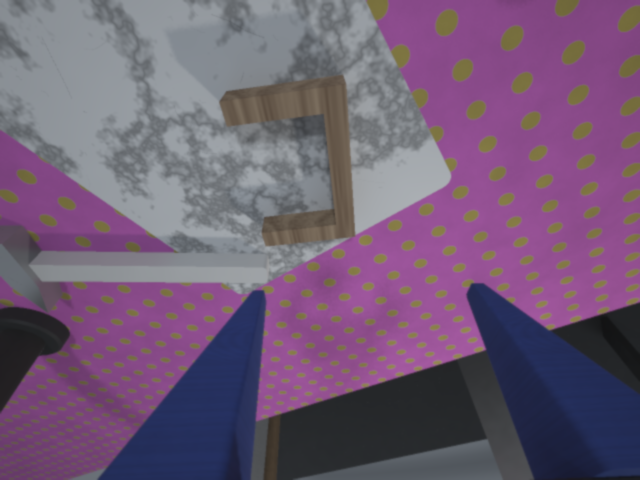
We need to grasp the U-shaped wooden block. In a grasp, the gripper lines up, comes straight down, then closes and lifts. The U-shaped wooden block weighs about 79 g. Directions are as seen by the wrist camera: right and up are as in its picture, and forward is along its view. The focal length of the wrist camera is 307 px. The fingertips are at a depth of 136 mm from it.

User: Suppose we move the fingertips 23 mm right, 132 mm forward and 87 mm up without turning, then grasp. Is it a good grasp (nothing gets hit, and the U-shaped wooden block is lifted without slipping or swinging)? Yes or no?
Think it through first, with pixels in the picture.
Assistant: Open fingertips: [319, 168] and [422, 165]
Their height above the table: 13 mm
Way in: clear.
The fingers overlap it by 14 mm from their tips.
Width at the pads: 17 mm
Once gripped, the pads press on it head-on.
Weight: about 79 g
Center of mass: [313, 171], 23 mm horizontally from the middle of where it's gripped
The pads can hold that.
Answer: Yes

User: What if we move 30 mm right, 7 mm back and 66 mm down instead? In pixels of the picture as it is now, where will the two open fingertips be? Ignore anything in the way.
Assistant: [335, 457] and [548, 449]

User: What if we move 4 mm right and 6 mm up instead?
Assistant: [275, 281] and [478, 274]

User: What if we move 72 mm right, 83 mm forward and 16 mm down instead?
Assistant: [386, 297] and [512, 293]

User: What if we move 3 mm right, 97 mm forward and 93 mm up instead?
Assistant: [291, 149] and [410, 145]
